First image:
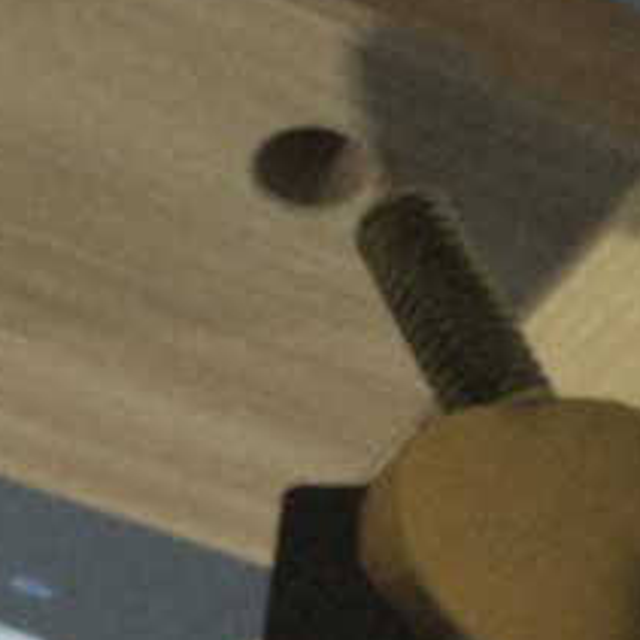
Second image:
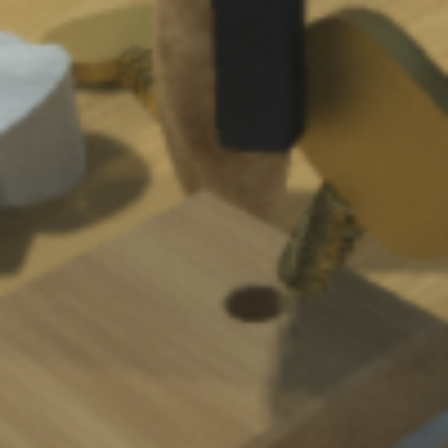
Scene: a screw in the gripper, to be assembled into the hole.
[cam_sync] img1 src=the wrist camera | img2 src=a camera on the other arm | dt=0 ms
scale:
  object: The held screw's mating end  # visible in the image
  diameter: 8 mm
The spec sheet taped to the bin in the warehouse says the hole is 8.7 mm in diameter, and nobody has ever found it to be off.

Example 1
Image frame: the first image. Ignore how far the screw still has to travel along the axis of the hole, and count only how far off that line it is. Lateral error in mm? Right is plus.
7 mm
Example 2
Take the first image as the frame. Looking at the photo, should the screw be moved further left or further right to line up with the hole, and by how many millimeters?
Further left, 7 mm
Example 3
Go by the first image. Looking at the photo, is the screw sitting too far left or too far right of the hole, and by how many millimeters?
Too far right, 7 mm
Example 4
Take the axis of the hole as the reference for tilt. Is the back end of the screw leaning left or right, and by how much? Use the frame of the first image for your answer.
Right, 28°
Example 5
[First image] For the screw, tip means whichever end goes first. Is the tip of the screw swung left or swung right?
It's swung left.
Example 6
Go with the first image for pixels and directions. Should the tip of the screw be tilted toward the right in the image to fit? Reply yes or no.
yes
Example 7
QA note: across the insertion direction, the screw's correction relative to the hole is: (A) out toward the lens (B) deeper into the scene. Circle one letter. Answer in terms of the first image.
B
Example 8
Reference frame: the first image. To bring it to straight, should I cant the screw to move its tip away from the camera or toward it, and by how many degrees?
Tip away from the camera, 9°
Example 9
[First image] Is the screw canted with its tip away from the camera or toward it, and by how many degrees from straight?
Tip toward the camera, 9°
